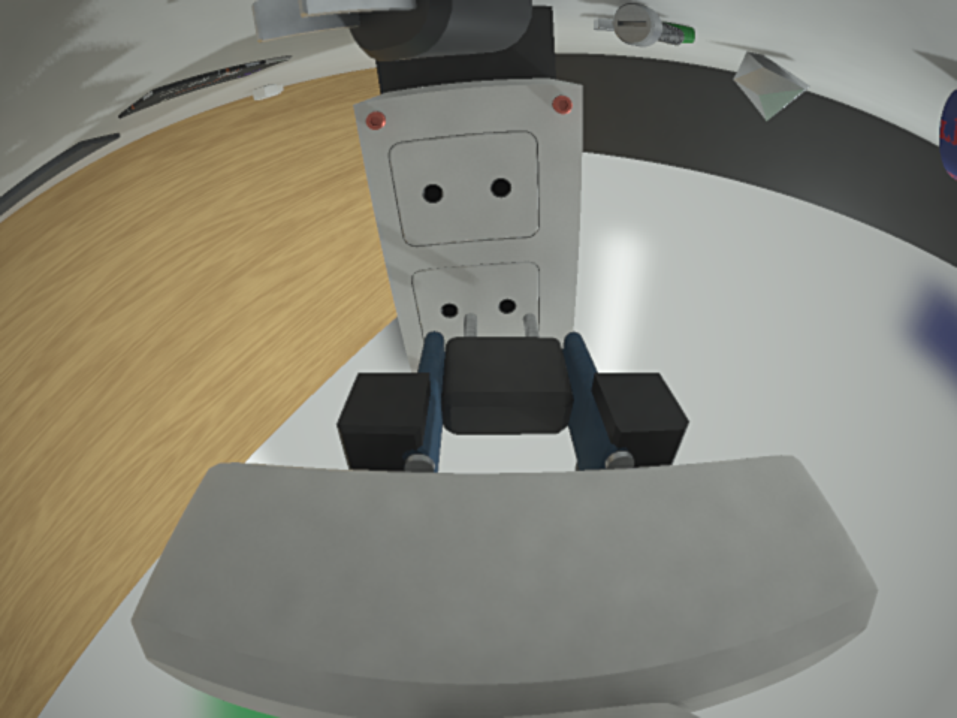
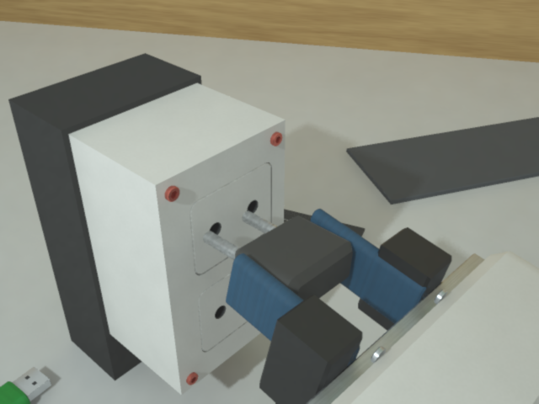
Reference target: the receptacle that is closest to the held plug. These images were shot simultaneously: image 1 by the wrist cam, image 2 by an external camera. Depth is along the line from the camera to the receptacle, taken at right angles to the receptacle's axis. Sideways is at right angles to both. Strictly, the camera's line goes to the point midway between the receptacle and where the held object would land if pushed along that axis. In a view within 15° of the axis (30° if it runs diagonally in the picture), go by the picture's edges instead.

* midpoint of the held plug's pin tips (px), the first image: [500, 317]
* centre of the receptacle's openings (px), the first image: [478, 308]
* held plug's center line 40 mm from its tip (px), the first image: [506, 409]
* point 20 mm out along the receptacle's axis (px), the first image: [479, 346]
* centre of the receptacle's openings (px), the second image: [234, 218]
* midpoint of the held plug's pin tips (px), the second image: [226, 225]
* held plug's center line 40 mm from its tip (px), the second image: [315, 276]
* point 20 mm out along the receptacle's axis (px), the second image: [275, 241]
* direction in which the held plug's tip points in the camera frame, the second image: [-0.74, -0.38, 0.55]
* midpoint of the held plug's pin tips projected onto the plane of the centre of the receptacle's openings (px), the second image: [220, 222]
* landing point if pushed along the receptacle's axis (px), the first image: [499, 312]
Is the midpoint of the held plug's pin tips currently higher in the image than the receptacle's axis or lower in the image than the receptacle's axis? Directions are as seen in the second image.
lower
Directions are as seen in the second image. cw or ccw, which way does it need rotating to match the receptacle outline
ccw
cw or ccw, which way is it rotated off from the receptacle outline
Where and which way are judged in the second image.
cw
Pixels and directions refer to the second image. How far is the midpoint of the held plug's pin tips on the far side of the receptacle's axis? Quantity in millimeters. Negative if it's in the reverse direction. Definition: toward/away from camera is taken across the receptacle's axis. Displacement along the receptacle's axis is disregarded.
-6.2
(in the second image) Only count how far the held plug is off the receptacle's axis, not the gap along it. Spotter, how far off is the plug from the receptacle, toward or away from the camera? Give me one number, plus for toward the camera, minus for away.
+6.2 mm
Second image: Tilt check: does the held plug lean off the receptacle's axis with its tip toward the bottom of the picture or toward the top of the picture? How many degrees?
down, 1 degree
